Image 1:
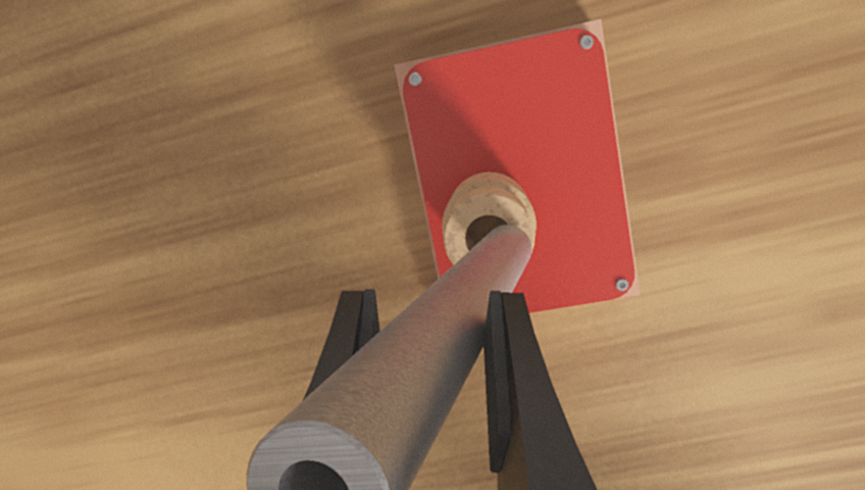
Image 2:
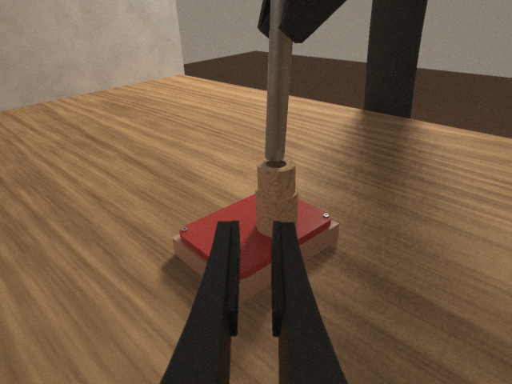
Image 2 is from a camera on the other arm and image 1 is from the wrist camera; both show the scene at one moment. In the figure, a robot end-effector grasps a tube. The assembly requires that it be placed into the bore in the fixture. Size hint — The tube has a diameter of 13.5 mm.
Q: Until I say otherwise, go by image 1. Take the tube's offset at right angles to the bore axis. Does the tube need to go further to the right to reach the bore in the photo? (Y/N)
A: N
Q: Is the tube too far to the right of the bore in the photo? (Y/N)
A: Y
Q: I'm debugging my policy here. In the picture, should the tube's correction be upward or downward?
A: Upward
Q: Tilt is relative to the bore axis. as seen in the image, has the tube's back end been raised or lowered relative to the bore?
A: it's been raised.
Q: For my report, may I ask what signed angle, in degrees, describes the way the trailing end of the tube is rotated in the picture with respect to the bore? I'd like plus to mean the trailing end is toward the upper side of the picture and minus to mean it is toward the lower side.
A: +2°
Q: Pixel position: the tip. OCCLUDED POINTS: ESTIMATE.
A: x=507, y=248
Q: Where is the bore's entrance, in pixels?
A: x=488, y=238
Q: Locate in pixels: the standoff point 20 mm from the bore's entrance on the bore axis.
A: x=488, y=253
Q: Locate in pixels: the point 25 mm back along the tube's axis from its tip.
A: x=494, y=265
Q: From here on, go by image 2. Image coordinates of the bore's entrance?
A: x=276, y=163
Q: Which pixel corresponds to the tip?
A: x=274, y=156
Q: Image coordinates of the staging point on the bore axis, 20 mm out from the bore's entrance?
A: x=275, y=135
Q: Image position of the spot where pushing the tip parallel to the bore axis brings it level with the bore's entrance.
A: x=274, y=160
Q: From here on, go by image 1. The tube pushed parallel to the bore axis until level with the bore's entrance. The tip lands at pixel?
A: x=507, y=246
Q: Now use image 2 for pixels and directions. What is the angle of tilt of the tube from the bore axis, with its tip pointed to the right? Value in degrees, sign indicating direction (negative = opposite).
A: -3
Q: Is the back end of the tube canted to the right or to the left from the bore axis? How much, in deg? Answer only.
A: 3° right
